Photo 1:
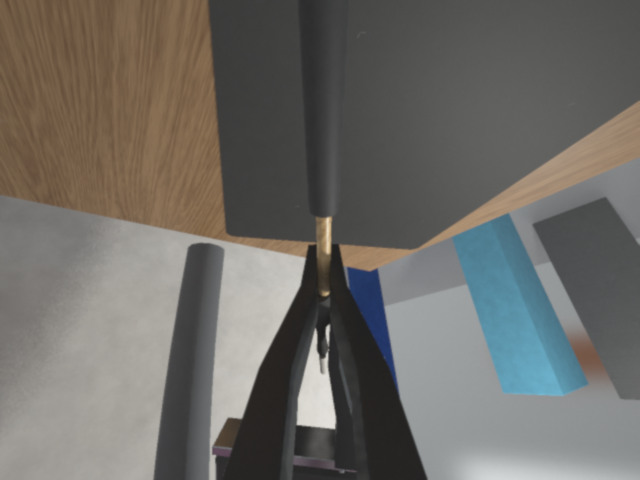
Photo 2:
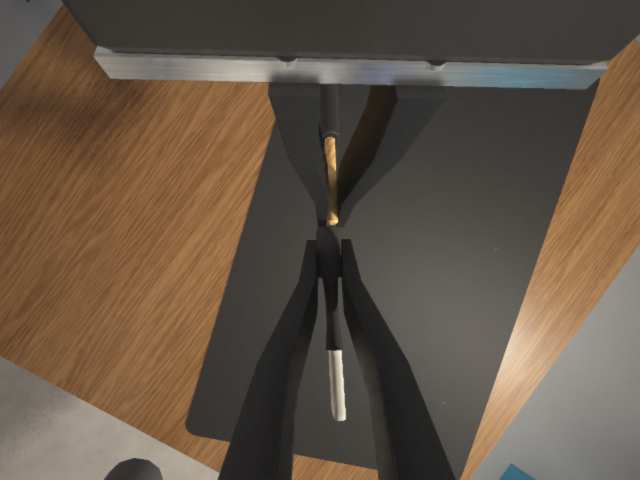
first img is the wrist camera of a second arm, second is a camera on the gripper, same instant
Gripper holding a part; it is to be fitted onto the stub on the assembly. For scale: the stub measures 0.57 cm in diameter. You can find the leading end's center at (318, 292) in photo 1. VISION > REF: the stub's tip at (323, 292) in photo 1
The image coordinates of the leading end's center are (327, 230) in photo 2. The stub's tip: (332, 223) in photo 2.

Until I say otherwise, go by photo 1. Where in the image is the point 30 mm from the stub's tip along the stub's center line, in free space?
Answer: (323, 321)
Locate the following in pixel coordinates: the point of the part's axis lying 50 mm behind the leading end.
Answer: (322, 341)
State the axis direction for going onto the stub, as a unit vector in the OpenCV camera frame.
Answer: [-0.01, -0.72, -0.69]
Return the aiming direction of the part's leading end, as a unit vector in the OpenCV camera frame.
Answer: [-0.04, -0.77, -0.64]
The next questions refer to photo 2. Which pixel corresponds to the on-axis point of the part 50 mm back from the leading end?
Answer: (333, 331)
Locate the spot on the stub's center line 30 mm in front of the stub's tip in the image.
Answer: (334, 281)
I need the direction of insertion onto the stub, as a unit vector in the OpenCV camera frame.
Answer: [-0.02, -0.96, 0.27]
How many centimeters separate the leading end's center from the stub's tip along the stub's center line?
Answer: 0.29 cm
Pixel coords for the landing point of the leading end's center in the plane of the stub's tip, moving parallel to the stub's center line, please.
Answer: (327, 224)
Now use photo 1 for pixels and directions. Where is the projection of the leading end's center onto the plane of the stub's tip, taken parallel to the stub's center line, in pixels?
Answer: (318, 289)
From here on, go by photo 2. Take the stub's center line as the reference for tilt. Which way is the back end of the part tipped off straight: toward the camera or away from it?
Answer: The back end is tipped toward the camera.
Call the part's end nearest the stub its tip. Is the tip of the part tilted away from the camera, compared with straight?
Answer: Yes
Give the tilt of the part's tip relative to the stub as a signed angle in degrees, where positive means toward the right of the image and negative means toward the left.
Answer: -1.9°
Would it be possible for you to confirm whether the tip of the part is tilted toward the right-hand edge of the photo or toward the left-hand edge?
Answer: It is tilted toward the left-hand edge.
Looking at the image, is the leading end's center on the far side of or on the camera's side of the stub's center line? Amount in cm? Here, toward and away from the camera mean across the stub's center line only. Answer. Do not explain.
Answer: Far side, 0.17 cm
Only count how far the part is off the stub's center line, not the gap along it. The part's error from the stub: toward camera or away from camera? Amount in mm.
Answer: Away from camera, 1.7 mm.
